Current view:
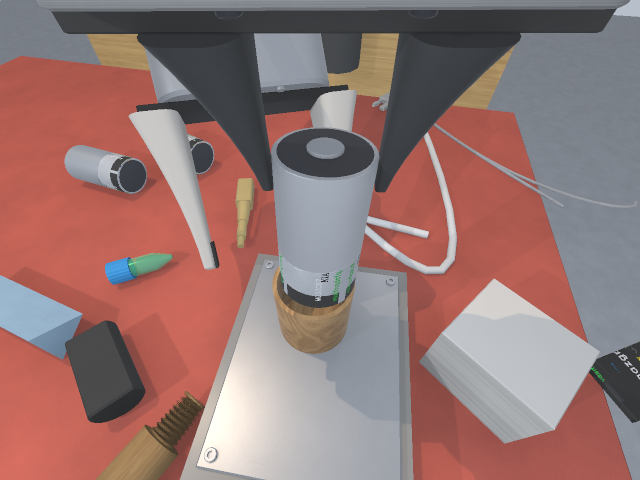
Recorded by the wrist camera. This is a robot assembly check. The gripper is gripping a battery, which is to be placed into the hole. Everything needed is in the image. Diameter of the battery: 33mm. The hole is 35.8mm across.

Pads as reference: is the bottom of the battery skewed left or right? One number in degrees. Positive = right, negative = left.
-2

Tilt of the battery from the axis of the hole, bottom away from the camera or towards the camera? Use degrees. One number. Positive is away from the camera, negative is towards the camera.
-6

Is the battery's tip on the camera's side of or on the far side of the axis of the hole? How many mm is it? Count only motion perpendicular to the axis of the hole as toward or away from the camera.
camera's side, 4.9 mm

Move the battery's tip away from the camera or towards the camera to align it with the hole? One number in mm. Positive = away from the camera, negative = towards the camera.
4.9

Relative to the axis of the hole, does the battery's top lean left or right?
right

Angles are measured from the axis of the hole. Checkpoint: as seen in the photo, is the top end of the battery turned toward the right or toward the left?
right

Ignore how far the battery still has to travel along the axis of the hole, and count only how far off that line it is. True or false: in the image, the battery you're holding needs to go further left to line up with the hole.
True

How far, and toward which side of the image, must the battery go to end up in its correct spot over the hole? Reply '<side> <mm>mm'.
left 1.9mm

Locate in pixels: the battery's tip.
[317, 276]

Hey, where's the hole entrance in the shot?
[313, 282]

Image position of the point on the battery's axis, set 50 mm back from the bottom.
[323, 180]

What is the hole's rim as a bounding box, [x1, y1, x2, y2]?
[276, 253, 350, 315]

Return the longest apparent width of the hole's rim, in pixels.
74 px

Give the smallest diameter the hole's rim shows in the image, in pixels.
62 px

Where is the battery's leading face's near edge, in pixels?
[317, 308]

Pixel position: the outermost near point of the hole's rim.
[313, 315]

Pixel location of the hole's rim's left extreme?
[276, 281]

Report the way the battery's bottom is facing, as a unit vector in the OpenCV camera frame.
[-0.03, 0.70, 0.71]

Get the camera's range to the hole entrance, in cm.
15.0 cm

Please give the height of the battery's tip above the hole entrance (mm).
12.0 mm

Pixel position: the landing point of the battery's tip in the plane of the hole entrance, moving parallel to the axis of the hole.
[317, 290]
